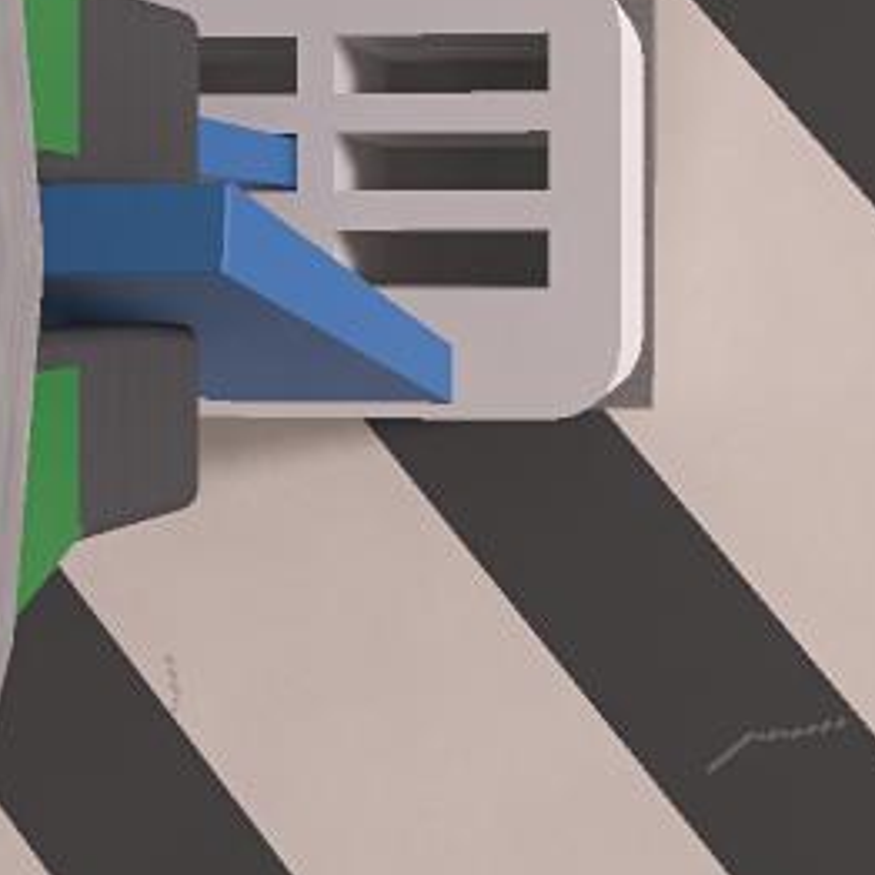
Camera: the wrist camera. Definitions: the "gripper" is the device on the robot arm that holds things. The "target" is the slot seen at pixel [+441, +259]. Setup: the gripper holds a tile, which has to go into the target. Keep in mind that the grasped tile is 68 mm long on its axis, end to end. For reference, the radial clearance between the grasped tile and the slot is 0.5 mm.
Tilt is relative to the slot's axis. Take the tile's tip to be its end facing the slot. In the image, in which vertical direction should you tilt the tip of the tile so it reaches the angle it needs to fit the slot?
Up
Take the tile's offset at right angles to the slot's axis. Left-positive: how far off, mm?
3.8 mm
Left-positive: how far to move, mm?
-3.8 mm
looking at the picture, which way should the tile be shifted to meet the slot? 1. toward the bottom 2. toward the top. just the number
2
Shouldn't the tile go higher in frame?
Yes
